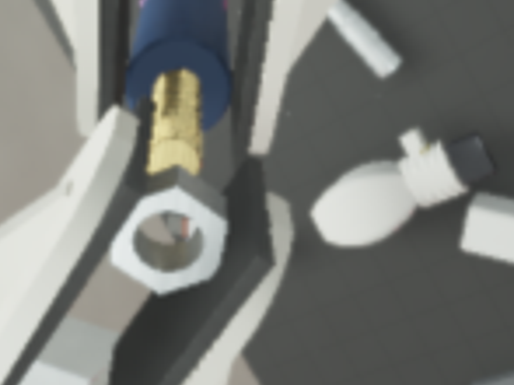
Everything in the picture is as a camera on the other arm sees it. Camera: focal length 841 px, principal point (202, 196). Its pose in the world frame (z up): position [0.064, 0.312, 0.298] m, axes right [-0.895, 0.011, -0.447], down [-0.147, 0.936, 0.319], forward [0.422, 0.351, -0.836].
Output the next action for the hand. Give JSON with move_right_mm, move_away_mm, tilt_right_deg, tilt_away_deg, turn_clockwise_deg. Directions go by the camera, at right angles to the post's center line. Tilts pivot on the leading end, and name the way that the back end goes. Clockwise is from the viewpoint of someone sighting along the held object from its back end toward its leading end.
{"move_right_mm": 0.0, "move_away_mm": 0.1, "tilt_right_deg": 0, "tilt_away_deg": 0, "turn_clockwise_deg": 0}
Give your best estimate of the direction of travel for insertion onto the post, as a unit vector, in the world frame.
[0.44, -0.13, -0.89]
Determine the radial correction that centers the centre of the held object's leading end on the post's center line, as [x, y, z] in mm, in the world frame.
[0.0, 0.1, 0.0]
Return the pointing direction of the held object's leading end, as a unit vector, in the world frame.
[0.44, -0.13, -0.89]
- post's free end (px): (173, 163)
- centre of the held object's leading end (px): (170, 214)
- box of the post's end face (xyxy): [145, 138, 200, 187]
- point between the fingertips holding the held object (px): (205, 169)
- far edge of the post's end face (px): (171, 187)
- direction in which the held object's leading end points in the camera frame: [0.00, -0.47, 0.88]
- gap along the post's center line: 1.10 cm
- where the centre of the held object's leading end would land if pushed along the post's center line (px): (173, 162)
